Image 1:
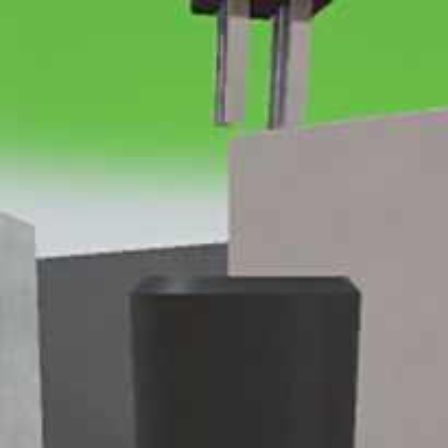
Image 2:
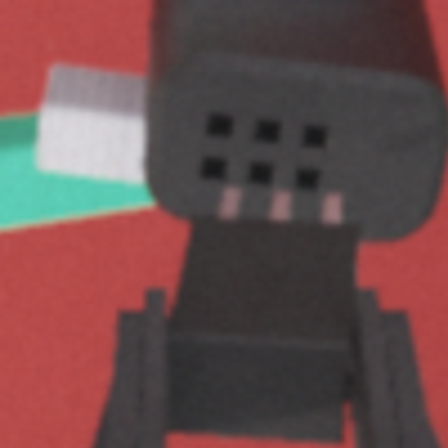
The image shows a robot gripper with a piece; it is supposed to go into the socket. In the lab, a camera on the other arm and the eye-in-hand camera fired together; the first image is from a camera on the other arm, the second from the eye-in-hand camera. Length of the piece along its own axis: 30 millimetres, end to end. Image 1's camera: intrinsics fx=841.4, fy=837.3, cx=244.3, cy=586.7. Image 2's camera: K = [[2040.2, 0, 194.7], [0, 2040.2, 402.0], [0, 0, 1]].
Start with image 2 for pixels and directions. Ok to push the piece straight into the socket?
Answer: Not yet. Tilt the piece's back end 7 degrees to the right, pivoting on its leading end. Turn it 7 degrees clockwise, as seen from its back end. Move the piece 1.3 mm to the left and 1.1 mm nearer to the camera. Then push it straight in.
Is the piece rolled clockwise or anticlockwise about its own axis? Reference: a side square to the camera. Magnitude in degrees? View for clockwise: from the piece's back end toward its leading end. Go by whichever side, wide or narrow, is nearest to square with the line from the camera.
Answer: 6 degrees anticlockwise
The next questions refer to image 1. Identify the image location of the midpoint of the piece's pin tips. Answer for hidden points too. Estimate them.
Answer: [255, 126]
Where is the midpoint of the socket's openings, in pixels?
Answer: [246, 276]
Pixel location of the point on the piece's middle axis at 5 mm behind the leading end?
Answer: [258, 61]
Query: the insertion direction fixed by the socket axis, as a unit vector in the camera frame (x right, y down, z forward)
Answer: [0.00, 0.94, 0.35]
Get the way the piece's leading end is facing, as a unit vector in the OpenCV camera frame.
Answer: [-0.05, 0.89, 0.45]
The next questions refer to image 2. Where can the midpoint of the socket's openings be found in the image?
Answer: [265, 154]
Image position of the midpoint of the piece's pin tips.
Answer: [282, 220]
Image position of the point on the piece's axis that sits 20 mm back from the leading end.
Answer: [265, 327]
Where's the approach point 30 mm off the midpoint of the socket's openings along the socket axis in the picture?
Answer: [274, 297]
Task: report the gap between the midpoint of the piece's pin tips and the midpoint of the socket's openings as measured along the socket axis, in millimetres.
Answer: 12.8
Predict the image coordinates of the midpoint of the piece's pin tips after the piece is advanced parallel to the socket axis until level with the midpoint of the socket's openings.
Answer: [278, 163]
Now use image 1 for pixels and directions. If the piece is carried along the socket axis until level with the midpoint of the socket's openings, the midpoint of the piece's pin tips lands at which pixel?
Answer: [255, 276]
